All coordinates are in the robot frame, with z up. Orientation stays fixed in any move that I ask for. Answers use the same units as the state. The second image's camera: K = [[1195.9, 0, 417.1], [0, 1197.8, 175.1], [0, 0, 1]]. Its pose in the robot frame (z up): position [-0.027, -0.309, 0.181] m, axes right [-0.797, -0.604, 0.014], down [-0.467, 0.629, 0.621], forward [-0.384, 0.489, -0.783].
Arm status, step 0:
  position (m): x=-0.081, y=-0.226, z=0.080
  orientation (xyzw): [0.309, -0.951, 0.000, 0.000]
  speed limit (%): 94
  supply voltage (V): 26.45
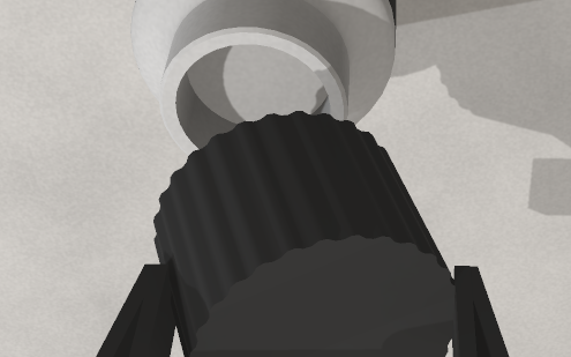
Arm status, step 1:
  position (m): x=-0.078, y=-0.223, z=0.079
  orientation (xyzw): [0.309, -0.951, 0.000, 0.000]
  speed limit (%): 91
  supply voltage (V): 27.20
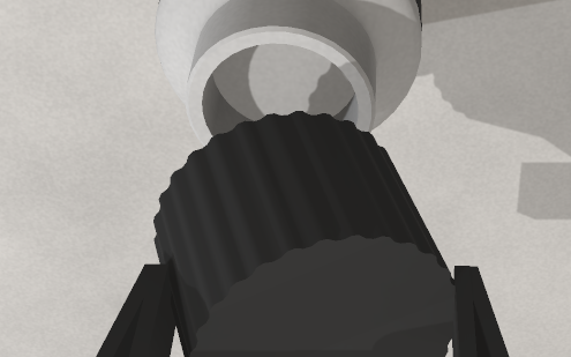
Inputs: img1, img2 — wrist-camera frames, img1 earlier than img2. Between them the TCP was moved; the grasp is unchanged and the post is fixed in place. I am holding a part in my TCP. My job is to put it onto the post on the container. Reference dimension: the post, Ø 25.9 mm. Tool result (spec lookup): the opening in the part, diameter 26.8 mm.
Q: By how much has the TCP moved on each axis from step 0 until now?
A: x=0.003, y=0.003, z=-0.001
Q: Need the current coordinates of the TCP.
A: x=-0.078, y=-0.223, z=0.079
